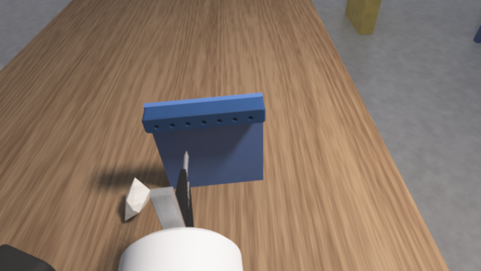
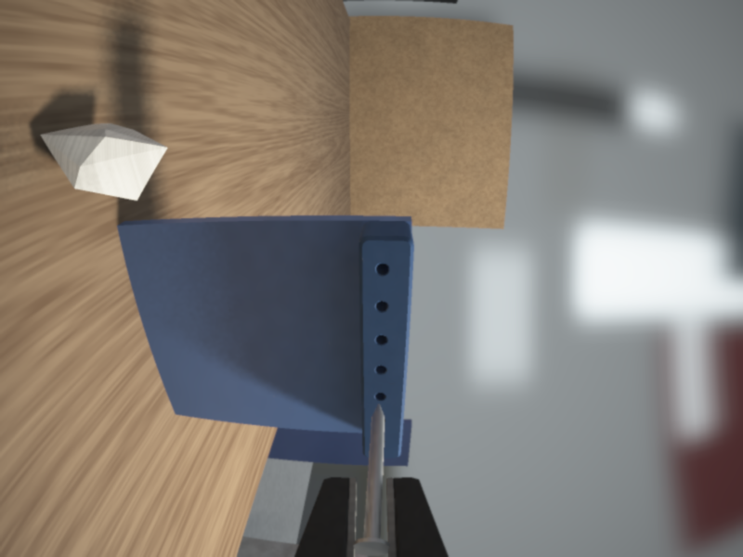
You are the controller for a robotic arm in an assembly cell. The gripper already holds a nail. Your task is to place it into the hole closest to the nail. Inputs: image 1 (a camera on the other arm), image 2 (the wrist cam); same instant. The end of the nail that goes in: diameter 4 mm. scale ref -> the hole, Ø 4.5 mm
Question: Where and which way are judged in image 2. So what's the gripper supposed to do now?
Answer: It's lined up and straight, so guide it straight in.
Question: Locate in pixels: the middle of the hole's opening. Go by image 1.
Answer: [187, 124]
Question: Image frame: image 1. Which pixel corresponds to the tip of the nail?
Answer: [186, 151]
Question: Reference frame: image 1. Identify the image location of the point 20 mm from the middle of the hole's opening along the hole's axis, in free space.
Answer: [187, 138]
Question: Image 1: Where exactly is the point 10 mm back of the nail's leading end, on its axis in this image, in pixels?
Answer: [186, 159]
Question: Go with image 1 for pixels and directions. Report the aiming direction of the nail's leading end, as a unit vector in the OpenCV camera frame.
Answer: [-0.09, -0.69, 0.72]
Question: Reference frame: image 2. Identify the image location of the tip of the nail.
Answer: [378, 404]
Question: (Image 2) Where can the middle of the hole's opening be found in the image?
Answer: [381, 340]
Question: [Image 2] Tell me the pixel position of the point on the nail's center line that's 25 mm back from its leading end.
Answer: [375, 467]
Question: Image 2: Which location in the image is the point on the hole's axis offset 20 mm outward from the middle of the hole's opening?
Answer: [380, 372]
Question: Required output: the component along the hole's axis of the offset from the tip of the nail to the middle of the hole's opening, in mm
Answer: 36
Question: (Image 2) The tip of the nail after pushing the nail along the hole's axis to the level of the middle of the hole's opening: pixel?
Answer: [381, 340]
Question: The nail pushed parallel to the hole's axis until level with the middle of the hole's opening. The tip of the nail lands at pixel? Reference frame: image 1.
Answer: [188, 124]
